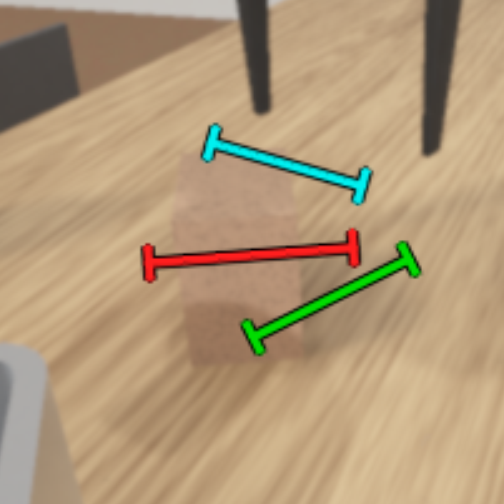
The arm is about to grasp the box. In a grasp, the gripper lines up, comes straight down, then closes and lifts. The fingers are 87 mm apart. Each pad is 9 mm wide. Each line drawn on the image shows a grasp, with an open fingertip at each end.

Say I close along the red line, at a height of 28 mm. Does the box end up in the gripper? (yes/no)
yes
